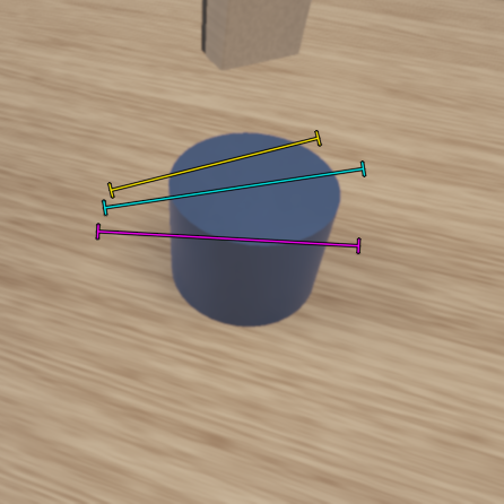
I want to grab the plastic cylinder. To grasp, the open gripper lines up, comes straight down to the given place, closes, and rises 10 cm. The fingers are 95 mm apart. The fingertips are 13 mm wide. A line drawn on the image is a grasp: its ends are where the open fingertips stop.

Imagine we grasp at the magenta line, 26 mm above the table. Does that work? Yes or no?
Yes
